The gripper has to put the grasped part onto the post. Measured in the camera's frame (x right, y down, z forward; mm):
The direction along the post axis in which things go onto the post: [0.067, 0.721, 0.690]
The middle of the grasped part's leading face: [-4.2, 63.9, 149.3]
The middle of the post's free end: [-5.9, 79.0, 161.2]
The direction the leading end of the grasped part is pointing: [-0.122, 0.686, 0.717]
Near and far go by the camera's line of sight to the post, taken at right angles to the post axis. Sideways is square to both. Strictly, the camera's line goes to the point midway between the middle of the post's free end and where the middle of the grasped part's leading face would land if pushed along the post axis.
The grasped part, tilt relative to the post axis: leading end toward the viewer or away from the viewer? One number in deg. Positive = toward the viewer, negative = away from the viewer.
-5.1
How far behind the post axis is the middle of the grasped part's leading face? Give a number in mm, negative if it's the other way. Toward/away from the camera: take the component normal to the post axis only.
1.0
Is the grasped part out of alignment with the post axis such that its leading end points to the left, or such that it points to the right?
left
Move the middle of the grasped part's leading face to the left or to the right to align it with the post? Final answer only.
left
